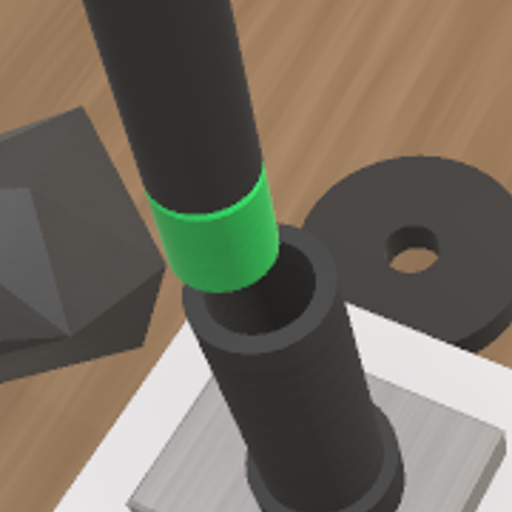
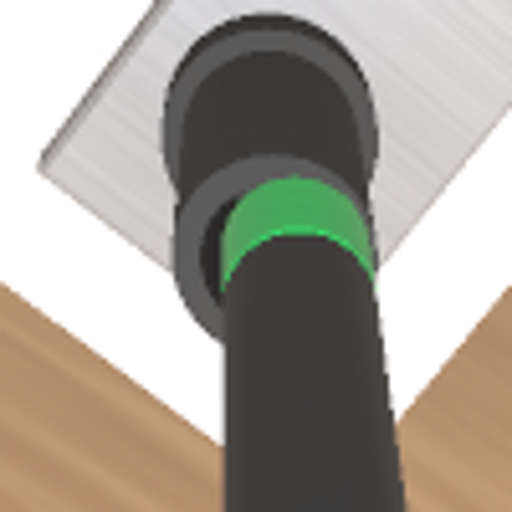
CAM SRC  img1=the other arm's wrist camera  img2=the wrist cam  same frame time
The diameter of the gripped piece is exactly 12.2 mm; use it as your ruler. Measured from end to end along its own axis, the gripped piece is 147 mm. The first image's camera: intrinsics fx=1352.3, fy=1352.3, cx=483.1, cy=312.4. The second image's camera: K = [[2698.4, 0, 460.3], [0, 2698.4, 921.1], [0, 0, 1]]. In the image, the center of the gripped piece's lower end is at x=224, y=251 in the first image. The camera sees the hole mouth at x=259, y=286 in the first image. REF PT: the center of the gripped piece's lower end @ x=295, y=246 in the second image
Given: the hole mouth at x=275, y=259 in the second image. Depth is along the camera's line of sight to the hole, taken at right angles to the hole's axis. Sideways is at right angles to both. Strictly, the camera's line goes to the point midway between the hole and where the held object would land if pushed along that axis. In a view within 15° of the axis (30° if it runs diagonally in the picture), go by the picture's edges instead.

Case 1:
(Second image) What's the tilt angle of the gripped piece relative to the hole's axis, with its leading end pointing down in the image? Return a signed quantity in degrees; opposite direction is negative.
-4
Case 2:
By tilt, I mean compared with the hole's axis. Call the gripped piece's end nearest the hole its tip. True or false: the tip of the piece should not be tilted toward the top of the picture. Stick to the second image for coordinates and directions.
True
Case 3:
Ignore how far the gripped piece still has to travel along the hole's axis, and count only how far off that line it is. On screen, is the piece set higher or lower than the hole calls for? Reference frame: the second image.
higher
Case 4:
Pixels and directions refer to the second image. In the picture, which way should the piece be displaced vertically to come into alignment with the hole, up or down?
Down
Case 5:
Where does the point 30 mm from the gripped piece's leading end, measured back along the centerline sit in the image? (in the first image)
x=173, y=59
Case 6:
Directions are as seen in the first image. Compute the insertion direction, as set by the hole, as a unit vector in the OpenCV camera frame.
[0.06, 0.52, 0.85]
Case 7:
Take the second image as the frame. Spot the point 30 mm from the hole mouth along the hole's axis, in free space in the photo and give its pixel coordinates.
x=279, y=365
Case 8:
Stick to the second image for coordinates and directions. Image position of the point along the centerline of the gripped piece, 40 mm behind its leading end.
x=308, y=432
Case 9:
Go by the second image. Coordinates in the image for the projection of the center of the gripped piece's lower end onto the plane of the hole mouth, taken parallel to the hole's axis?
x=294, y=229
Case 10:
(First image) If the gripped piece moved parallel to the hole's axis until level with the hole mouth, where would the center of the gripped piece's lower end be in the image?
x=235, y=279
